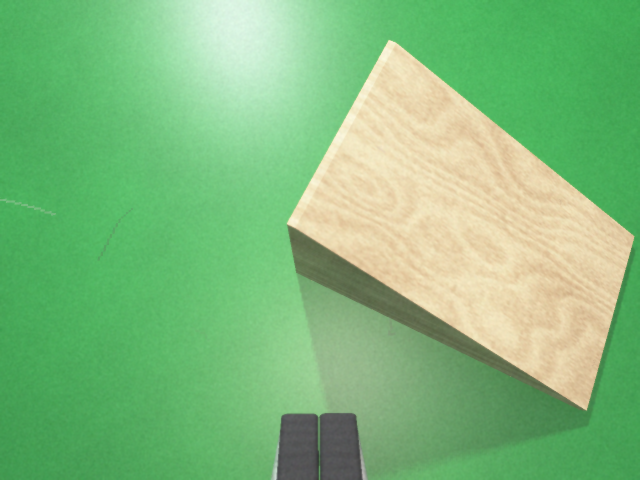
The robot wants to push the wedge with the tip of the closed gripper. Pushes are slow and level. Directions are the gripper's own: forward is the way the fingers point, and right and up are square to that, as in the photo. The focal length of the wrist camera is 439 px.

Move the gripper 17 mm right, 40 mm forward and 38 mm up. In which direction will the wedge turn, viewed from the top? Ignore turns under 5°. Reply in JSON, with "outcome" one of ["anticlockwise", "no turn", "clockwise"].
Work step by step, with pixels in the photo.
The push goes from (319, 435) to (377, 219).
In the photo, it goes mostly up.
The center of mass is at (437, 222).
The push's line passes left of the center of mass.
Pushing up, left of the center of mass, turns it clockwise.
Answer: {"outcome": "clockwise"}

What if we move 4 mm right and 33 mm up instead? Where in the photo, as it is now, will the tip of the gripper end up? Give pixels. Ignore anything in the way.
(335, 325)

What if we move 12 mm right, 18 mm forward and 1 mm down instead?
(361, 382)

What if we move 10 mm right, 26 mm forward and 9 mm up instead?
(355, 332)
